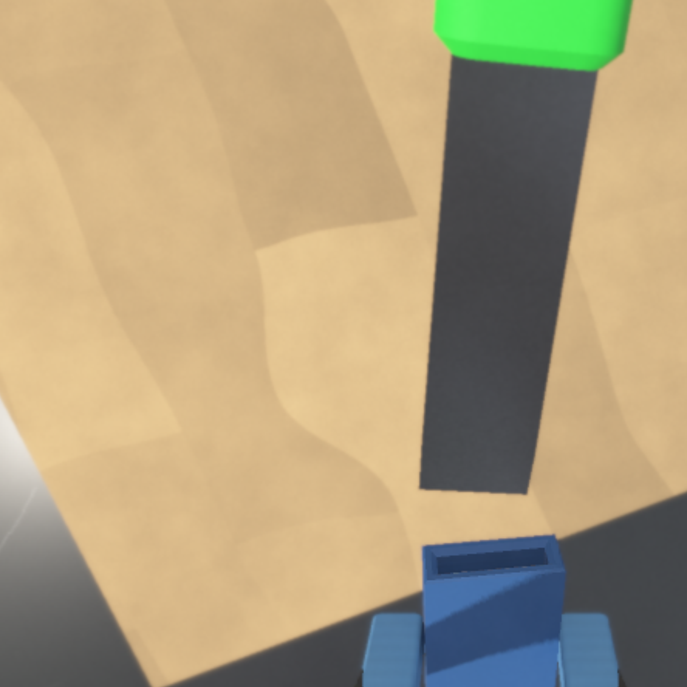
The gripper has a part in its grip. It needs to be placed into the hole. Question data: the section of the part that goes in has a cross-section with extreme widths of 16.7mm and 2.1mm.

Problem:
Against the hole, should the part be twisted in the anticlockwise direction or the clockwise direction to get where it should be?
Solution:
anticlockwise

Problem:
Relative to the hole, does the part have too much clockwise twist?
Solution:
Yes.

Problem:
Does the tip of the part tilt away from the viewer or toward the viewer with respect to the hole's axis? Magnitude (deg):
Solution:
0°

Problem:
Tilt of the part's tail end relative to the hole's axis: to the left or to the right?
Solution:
Right

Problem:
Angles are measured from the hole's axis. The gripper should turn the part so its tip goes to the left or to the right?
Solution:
So the tip goes to the right.

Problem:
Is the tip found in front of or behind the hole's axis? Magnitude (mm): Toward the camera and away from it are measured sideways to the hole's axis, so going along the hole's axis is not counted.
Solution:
2.3 mm in front
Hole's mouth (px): (492, 556)
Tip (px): (473, 489)
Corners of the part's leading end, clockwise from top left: (419, 484), (526, 490), (527, 494), (418, 489)
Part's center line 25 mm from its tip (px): (490, 349)
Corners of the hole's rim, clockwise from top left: (436, 552), (544, 543), (549, 560), (437, 570)
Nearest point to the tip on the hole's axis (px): (495, 480)
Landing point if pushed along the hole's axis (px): (471, 566)
